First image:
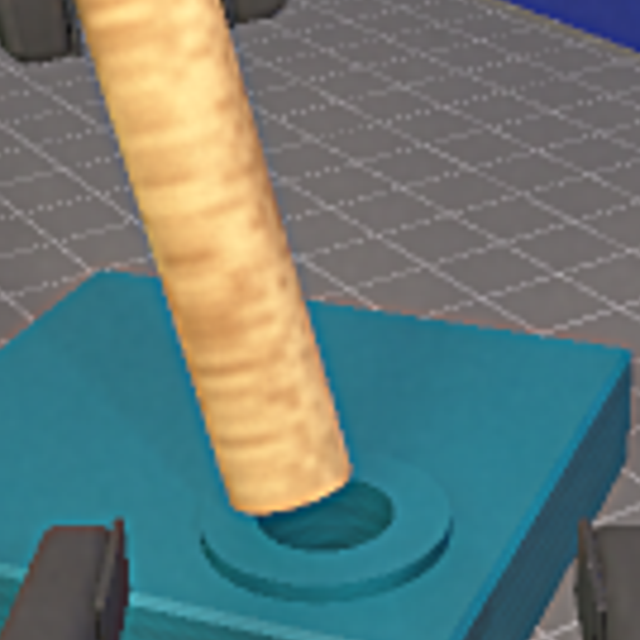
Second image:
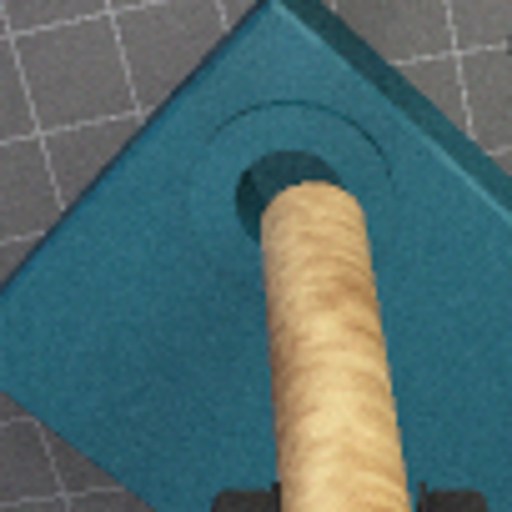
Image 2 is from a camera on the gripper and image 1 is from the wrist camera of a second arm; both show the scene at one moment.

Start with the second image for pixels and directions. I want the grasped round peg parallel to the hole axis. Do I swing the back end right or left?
left

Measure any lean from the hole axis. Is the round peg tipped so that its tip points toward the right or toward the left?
Its tip points toward the left.

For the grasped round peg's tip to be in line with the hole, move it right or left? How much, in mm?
left, 3.8 mm

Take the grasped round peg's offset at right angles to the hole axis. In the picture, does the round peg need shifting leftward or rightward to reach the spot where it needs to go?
It needs shifting leftward.

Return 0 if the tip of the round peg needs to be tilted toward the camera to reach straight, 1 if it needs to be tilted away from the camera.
1
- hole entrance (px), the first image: [325, 513]
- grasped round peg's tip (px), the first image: [290, 484]
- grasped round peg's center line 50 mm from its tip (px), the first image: [165, 59]
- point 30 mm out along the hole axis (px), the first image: [313, 279]
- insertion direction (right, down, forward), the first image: [0.03, 0.84, 0.54]
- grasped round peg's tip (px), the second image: [312, 225]
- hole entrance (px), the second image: [290, 202]
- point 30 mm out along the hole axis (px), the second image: [266, 291]
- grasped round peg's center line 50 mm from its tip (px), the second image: [341, 482]
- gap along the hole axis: 3.7 mm
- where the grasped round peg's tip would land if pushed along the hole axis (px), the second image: [314, 216]
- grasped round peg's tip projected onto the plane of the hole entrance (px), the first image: [292, 511]
